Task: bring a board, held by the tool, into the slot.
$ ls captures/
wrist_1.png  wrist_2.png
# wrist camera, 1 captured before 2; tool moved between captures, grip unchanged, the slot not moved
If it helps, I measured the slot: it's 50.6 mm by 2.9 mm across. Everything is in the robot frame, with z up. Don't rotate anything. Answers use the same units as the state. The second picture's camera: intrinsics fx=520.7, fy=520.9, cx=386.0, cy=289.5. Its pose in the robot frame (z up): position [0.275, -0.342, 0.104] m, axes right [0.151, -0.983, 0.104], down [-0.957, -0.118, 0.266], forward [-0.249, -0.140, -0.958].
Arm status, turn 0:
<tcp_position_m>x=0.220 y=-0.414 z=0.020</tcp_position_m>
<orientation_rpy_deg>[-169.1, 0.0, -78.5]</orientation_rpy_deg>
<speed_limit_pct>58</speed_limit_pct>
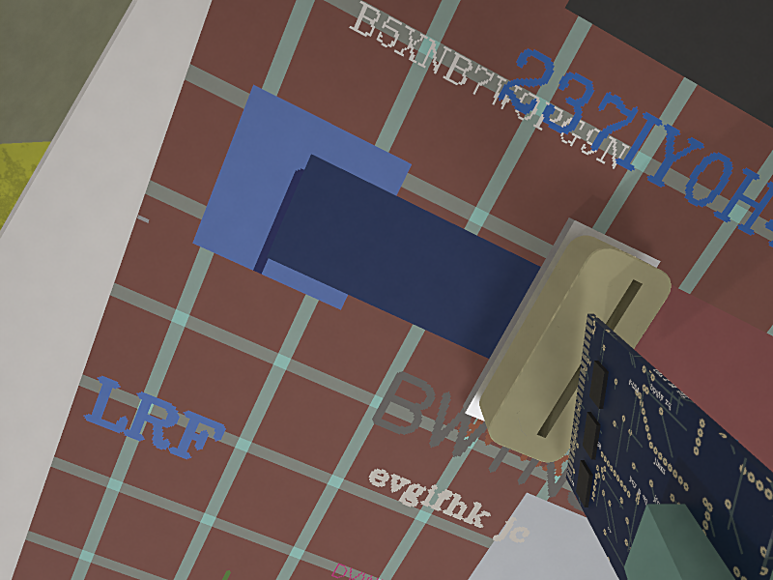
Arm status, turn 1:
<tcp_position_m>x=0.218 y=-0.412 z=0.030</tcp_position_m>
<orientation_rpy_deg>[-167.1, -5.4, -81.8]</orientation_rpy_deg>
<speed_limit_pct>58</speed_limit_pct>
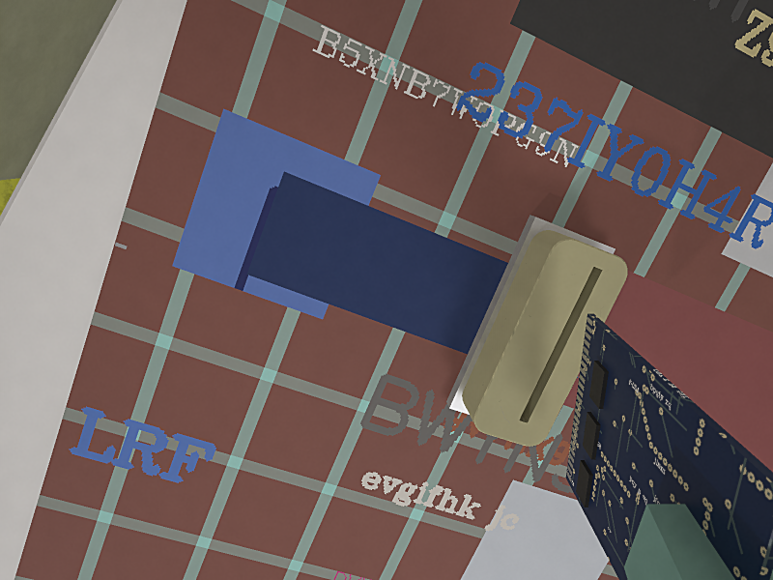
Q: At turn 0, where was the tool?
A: x=0.220 y=-0.414 z=0.020
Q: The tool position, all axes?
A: x=0.218 y=-0.412 z=0.030
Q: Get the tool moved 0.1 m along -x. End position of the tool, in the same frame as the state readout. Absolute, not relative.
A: x=0.118 y=-0.412 z=0.030
